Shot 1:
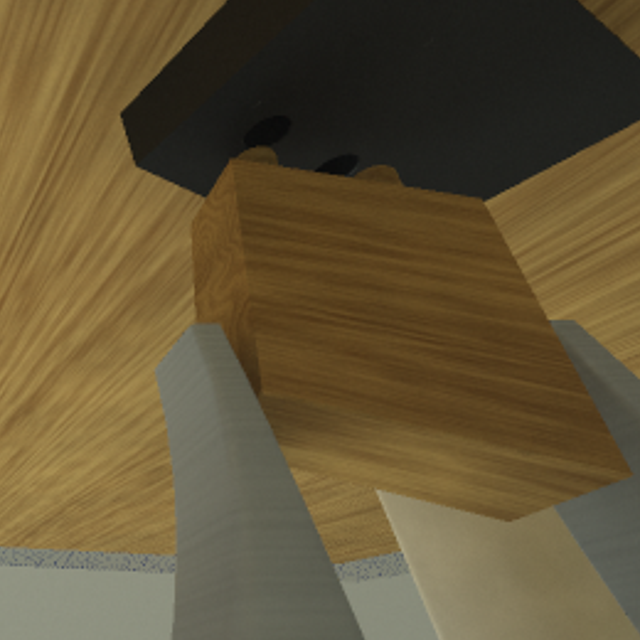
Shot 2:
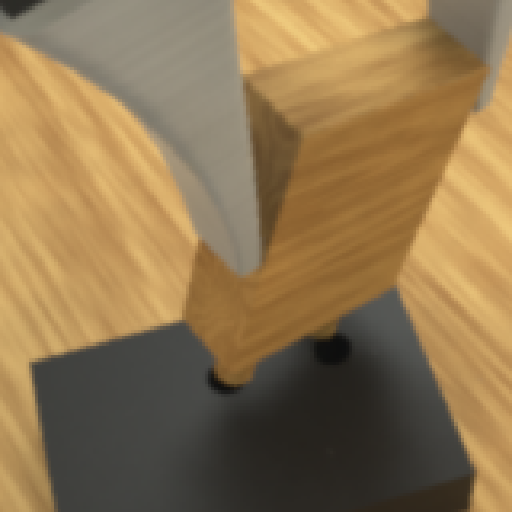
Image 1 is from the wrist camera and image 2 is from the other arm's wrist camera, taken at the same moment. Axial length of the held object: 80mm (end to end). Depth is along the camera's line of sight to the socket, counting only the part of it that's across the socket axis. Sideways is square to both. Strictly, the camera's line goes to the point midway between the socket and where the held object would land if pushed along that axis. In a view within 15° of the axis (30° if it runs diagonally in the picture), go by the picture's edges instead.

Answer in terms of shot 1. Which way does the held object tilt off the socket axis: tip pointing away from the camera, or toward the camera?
Away
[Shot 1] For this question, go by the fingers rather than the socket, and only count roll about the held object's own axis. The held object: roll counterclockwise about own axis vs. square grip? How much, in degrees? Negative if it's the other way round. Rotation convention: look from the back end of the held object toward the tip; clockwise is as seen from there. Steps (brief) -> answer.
Across its tip, its midline runs from (235, 159) to (391, 184)
Square in the fingers, that would run from (234, 160) to (392, 182)
So it's rolled about 1° clockwise
=> -1
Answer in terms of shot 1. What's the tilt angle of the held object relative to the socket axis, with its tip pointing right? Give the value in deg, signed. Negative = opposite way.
5
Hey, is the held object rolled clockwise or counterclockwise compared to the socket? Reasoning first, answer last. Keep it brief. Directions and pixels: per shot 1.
Across its tip, its midline runs from (235, 159) to (391, 184)
Matched to the socket, that would run from (259, 132) to (361, 207)
So it's rolled about 24° counterclockwise
=> Counterclockwise
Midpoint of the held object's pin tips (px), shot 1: (311, 171)
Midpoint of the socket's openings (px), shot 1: (302, 152)
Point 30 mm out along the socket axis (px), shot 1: (350, 247)
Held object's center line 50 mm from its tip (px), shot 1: (352, 322)
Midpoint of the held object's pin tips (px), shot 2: (276, 347)
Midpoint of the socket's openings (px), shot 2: (279, 362)
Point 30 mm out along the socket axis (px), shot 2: (267, 284)
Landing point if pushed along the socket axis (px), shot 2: (278, 362)
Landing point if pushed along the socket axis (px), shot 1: (302, 153)
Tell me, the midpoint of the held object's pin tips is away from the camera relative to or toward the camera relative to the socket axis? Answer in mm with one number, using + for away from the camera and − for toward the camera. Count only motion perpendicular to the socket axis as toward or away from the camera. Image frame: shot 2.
0.0
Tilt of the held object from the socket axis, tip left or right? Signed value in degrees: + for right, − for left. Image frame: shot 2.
-17
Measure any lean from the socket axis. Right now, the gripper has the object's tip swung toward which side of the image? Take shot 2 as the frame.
Left
